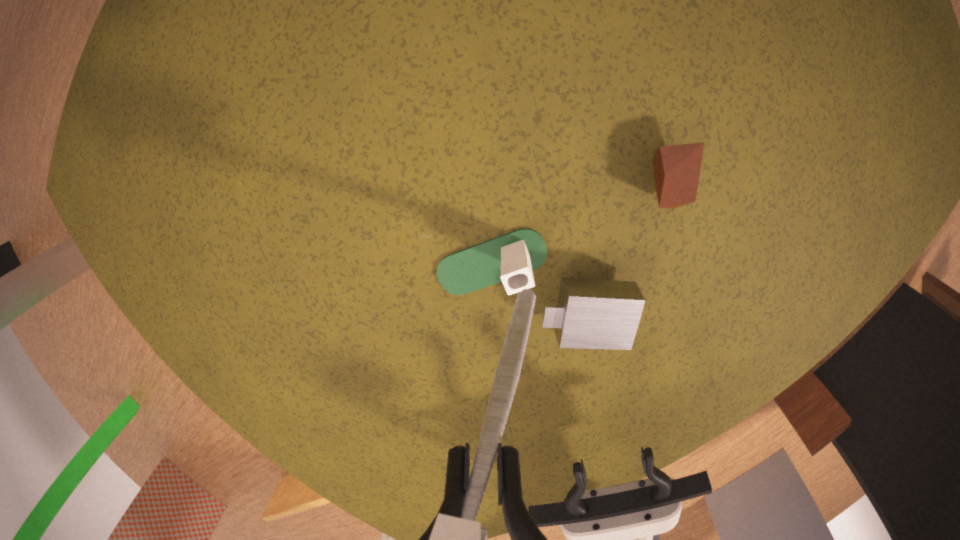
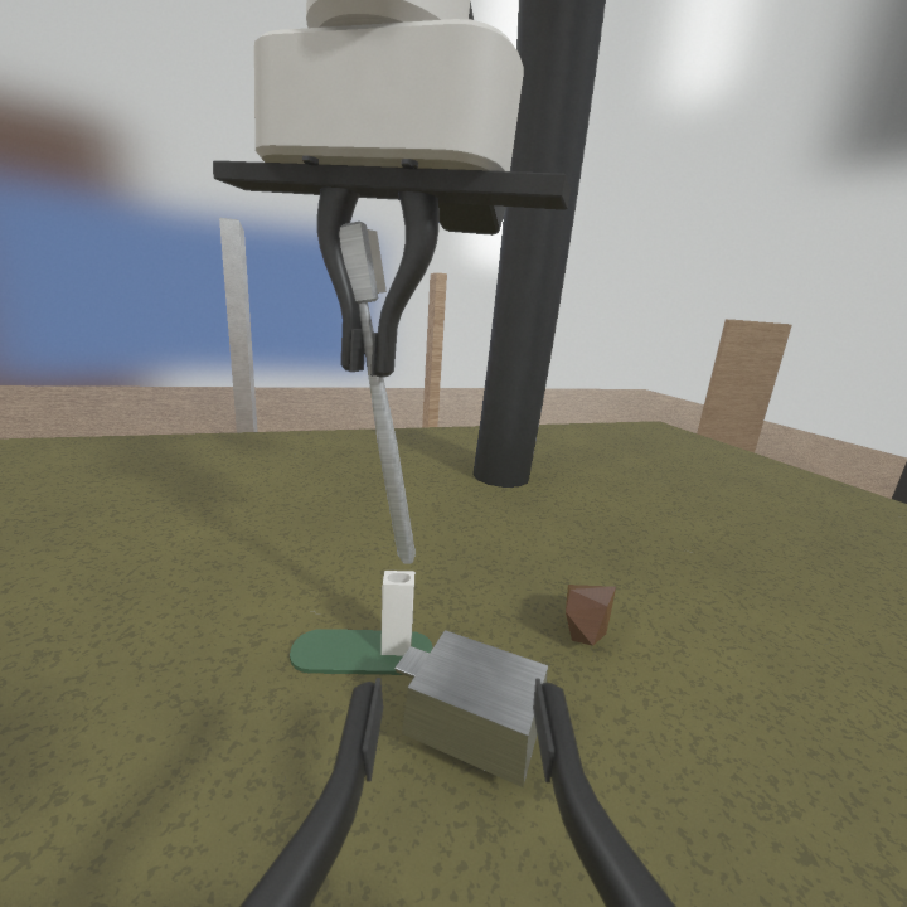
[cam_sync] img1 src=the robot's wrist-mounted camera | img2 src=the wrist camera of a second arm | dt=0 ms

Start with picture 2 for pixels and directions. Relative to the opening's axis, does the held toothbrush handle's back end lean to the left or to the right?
Left

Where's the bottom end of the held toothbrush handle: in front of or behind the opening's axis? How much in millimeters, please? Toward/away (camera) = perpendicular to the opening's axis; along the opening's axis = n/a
In front, 2.1 mm

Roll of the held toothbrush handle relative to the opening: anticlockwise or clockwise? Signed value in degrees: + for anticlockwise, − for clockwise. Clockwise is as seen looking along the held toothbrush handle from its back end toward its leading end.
-22

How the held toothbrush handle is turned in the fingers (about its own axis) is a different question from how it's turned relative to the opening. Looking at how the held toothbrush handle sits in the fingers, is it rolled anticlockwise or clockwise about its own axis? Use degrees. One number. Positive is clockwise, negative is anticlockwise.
-1
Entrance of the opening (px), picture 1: (517, 281)
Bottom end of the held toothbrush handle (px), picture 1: (527, 291)
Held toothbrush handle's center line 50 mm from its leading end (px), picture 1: (509, 367)
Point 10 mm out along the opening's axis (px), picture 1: (518, 291)
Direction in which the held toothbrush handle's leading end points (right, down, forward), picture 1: [0.23, -0.46, 0.86]
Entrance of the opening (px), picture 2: (399, 577)
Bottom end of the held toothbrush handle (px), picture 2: (408, 561)
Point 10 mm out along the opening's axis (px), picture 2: (399, 558)
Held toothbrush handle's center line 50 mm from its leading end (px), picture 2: (389, 454)
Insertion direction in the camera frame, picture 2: [-0.07, 0.95, 0.31]
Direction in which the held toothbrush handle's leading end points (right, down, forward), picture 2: [0.12, 0.94, 0.32]
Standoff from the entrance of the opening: 9.5 mm
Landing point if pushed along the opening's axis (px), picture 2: (407, 580)
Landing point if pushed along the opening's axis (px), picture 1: (526, 282)

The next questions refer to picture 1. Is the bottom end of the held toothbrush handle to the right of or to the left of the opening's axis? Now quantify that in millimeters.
Right, 4.0 mm

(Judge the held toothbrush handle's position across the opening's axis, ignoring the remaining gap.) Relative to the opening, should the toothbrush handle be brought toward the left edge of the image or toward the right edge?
It should be brought toward the left edge.

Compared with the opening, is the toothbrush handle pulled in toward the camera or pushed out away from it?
Pushed out

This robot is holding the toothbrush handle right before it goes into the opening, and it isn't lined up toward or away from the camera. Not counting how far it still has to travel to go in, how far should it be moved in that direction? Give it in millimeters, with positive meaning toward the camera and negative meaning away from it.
+1.0 mm
